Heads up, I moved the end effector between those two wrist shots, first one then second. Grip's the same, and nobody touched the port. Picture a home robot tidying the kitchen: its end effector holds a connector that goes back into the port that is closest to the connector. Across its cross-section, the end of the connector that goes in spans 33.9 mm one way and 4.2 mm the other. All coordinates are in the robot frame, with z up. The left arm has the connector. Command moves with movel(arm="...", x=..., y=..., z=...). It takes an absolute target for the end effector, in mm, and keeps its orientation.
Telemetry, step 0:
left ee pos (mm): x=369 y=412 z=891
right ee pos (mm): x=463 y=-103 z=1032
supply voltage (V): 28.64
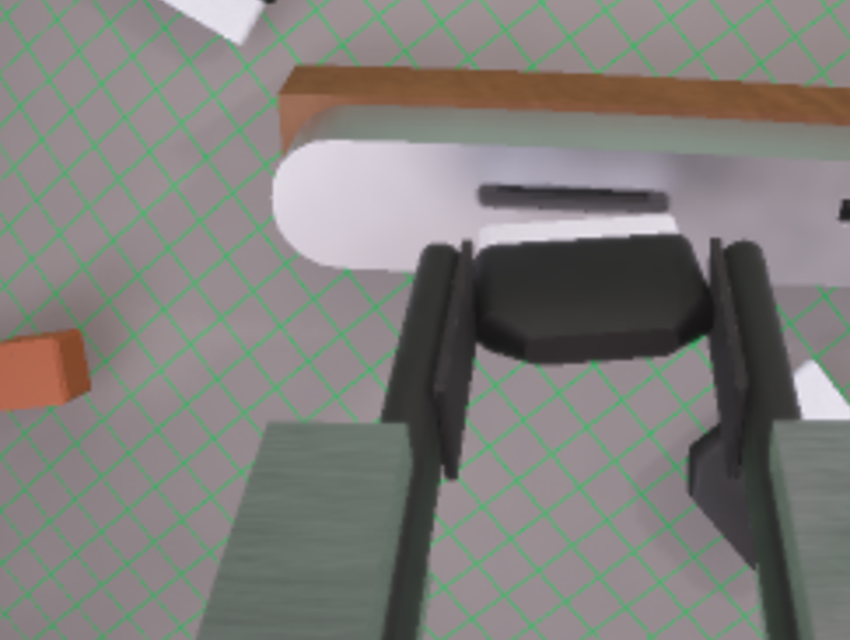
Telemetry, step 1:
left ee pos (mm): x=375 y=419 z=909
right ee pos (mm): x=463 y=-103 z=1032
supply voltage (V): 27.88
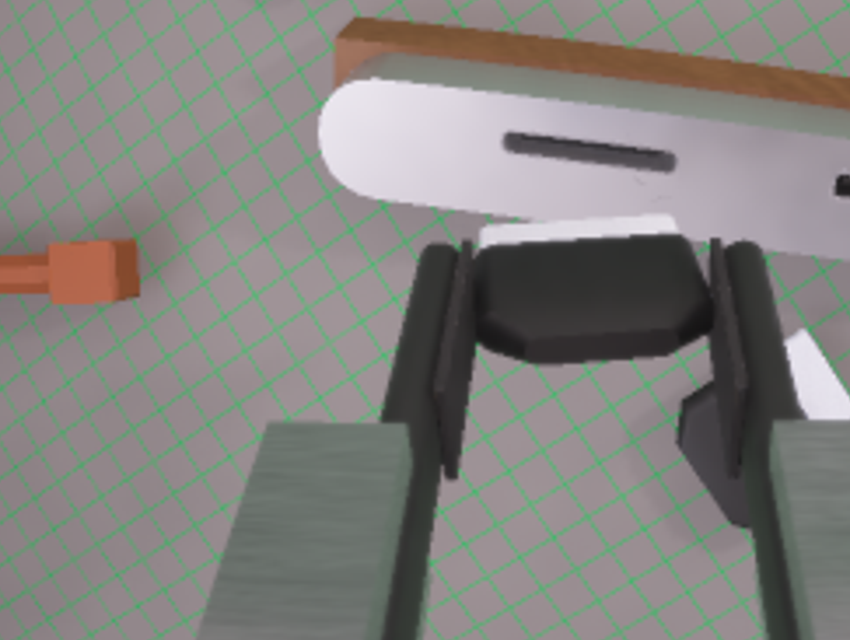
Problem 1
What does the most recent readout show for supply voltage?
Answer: 27.88 V
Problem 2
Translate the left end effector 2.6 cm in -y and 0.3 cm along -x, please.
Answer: movel(arm="left", x=372, y=393, z=909)
